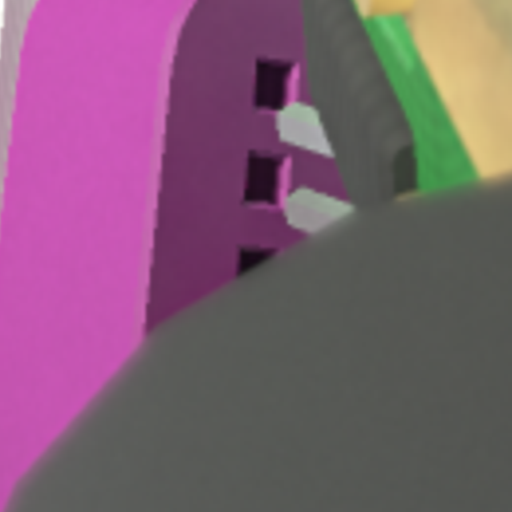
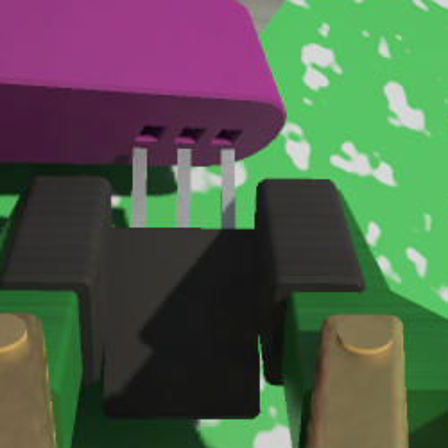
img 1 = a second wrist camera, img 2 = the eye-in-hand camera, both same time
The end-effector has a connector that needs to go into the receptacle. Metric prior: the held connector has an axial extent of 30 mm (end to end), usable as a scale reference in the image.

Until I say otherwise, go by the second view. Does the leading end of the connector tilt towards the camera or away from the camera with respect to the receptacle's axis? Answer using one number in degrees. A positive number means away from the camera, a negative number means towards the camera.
-8
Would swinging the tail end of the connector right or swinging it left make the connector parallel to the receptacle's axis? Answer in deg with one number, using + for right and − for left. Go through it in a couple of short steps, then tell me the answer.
Leading end at (184, 151)
30 mm back along its center line: (181, 415)
If it were straight, that would be at (259, 396)
The difference has a component of 81.6 px left
At about 9.61 px/mm, that's 81.6 / 9.61 = 8.5 mm
Its tail end leans asin(8.5 / 30) = 16° that way, so its leading end points right
=> 16
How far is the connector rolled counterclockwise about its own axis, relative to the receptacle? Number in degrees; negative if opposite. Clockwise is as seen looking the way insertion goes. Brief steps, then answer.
Across its leading end, its midline runs from (133, 150) to (234, 151)
Matched to the receptacle, that would run from (138, 142) to (227, 159)
So it's rolled about 27° counterclockwise
=> 27
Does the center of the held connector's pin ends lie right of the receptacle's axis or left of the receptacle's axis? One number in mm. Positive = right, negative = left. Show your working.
Leading end at (184, 151), receptacle at (190, 135)
Gap along the axis ≈ 1.8 mm
Pushed straight in, it lands at (180, 138)
Its miss has a component of 10.4 px left
Scale that way ≈ 8.55 px/mm
Offset = 10.4 / 8.55 = 1.2 mm
=> -1.2
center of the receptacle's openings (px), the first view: (267, 180)
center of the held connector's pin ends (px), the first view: (294, 205)
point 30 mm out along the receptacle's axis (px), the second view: (265, 376)
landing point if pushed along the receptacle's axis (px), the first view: (274, 201)
